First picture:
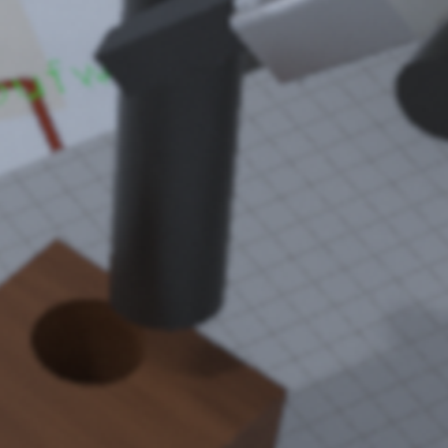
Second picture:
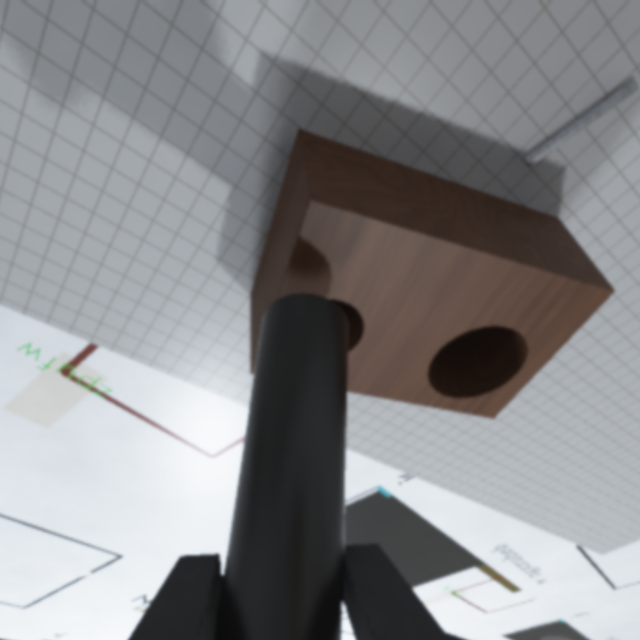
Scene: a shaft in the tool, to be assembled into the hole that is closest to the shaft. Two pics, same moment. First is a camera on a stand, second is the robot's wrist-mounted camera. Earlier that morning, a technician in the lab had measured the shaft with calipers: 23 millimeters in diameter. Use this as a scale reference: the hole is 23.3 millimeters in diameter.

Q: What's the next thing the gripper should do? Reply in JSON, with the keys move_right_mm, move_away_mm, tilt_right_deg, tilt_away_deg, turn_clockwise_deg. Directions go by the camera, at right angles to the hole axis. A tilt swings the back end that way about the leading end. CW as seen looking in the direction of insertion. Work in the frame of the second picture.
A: {"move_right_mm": 5.5, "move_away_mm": 13.1, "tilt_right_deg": 9, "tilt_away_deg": -5, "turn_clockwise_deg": 0}

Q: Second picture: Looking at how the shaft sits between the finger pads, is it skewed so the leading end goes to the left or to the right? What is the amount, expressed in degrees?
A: 8° right

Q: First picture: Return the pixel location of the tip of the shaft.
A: [166, 294]

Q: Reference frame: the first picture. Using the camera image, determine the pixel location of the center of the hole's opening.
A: [88, 341]

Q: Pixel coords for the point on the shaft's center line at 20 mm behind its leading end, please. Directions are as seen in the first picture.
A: [172, 211]

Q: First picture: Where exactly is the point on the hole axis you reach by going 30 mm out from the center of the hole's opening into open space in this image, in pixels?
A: [101, 237]

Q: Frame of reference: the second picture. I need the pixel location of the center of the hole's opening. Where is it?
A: [325, 331]

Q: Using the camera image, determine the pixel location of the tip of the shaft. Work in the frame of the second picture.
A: [305, 327]

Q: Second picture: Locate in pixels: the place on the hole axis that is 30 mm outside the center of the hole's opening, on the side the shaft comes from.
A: [337, 406]

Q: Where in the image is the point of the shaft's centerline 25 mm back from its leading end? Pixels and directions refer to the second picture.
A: [298, 403]

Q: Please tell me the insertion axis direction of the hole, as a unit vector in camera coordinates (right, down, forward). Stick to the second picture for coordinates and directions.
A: [-0.07, -0.78, 0.62]

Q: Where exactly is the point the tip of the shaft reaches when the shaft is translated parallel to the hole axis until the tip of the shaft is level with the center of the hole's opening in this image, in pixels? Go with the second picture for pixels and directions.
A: [301, 298]

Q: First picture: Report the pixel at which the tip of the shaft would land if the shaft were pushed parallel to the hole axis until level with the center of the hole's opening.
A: [160, 336]

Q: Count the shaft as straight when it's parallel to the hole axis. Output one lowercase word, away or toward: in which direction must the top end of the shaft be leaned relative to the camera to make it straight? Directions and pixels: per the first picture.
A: toward

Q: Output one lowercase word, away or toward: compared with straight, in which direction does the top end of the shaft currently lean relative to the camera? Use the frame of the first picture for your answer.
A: away
